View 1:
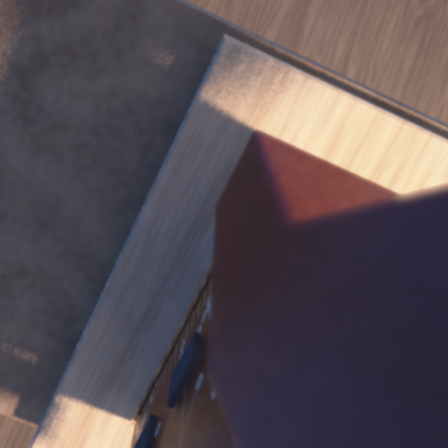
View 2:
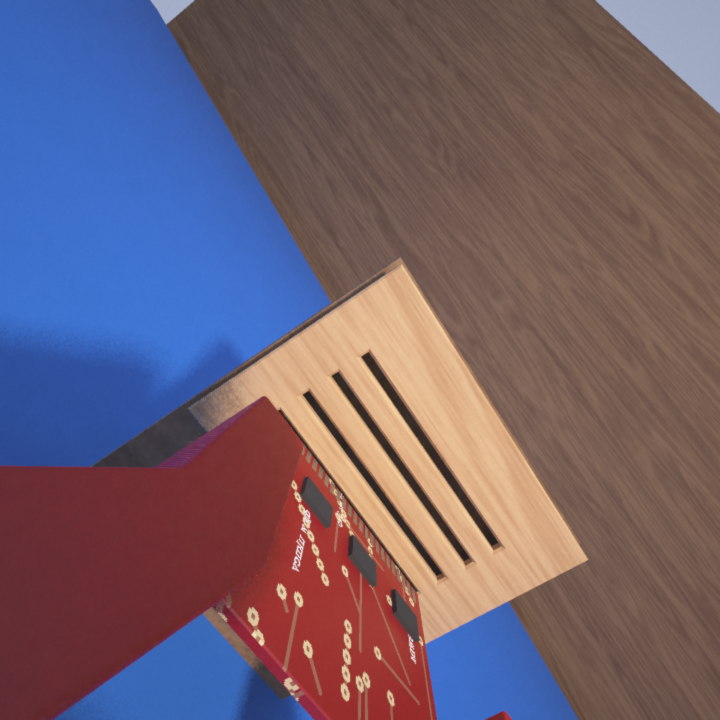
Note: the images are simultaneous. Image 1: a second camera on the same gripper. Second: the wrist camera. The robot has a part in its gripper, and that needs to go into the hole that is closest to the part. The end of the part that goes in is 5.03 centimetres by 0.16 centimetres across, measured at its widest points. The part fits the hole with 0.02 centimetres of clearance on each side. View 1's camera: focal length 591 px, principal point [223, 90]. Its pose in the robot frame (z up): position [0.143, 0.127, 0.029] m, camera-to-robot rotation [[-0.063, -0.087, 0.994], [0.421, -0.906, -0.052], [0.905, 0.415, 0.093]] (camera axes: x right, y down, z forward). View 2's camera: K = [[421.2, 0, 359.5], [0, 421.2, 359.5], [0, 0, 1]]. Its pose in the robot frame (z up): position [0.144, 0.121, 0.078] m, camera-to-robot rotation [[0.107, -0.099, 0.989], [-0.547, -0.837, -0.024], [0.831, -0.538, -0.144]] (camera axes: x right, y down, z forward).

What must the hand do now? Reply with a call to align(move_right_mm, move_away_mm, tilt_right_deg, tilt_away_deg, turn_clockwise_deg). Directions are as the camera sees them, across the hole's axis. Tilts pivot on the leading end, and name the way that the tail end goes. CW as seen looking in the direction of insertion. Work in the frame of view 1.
align(-0.1, 0.0, 0, 0, 0)
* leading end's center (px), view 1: [207, 295]
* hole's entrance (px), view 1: [207, 294]
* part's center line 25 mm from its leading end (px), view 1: [199, 433]
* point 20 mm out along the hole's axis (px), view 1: [200, 396]
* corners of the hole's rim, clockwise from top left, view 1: [278, 144], [290, 150], [145, 426], [133, 421]
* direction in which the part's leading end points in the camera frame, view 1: [0.01, -0.24, 0.97]
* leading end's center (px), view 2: [349, 509]
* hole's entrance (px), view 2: [348, 509]
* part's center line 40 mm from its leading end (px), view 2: [336, 717]
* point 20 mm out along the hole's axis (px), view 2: [344, 582]
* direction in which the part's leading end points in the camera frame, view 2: [0.01, -0.24, 0.97]
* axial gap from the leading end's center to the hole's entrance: 0.2 mm
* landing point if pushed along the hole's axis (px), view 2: [349, 508]
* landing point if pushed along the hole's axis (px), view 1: [207, 294]
